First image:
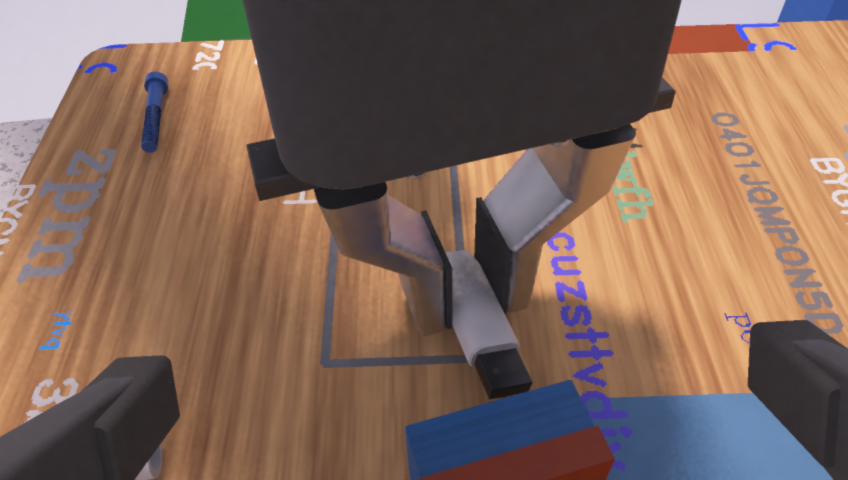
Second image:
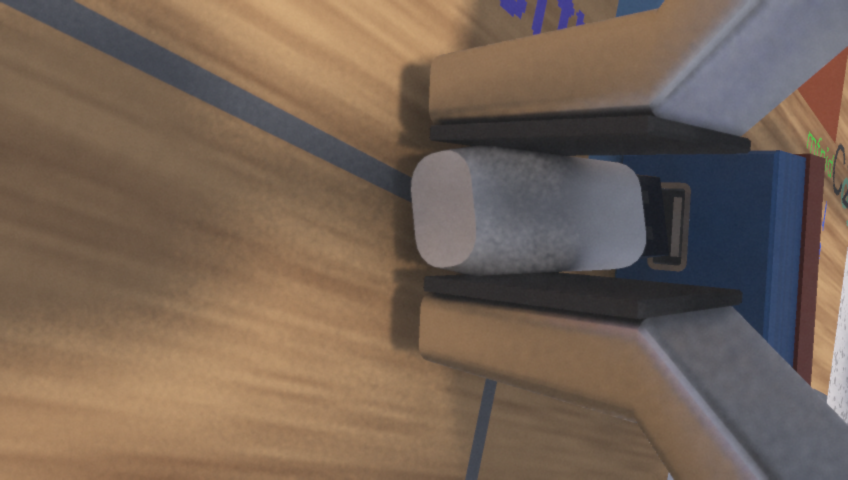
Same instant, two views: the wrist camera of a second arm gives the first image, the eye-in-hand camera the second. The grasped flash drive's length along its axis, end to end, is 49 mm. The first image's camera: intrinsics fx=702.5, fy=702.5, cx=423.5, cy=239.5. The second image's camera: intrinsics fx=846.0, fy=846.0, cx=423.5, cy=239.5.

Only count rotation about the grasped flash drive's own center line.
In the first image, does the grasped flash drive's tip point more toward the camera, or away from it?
toward
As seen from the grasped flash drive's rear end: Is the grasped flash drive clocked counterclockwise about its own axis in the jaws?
yes
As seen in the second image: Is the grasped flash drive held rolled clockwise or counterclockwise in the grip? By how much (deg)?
10 degrees counterclockwise
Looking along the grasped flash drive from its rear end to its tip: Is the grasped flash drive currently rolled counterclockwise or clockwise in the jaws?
counterclockwise
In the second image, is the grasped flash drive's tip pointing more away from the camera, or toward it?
away
